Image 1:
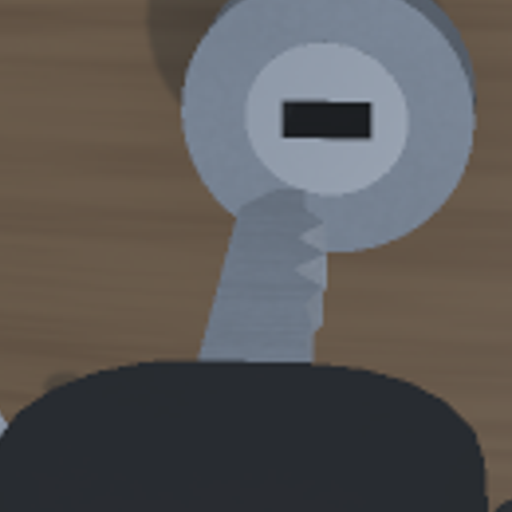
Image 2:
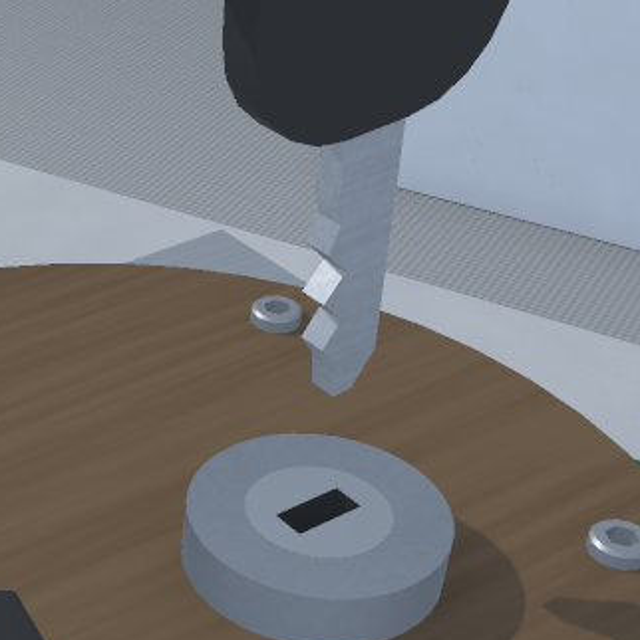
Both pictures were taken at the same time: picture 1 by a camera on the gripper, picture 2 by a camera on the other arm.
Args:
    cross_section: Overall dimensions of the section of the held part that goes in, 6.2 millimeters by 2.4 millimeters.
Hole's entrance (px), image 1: (326, 120)
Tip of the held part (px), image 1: (290, 205)
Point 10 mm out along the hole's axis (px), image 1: (309, 172)
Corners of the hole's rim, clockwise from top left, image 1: (280, 99), (372, 102), (371, 140), (281, 137)
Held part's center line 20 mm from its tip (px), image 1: (261, 354)
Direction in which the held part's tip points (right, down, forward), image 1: [0.04, -0.28, 0.96]
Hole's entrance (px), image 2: (318, 510)
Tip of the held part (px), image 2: (331, 385)
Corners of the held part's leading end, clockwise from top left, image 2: (312, 382), (329, 374), (350, 388), (332, 396)
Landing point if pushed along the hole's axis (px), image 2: (313, 494)
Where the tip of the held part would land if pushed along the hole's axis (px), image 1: (311, 142)
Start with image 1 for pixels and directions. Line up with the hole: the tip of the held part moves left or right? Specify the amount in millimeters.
1 mm right
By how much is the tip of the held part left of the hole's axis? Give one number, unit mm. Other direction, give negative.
1
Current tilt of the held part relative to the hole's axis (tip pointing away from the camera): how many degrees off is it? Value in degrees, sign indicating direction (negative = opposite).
1
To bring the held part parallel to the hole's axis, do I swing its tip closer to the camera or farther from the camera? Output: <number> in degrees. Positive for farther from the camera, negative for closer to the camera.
-1
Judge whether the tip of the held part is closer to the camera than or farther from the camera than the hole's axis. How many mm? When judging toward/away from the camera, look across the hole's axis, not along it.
2 mm farther
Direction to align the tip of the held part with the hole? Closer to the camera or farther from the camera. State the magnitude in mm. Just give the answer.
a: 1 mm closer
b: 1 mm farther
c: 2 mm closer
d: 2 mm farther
c
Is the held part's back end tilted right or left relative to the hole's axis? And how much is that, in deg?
3° right
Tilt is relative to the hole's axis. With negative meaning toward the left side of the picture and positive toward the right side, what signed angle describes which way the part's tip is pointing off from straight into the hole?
-3°
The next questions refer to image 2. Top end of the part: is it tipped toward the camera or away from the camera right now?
toward
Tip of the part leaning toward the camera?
No
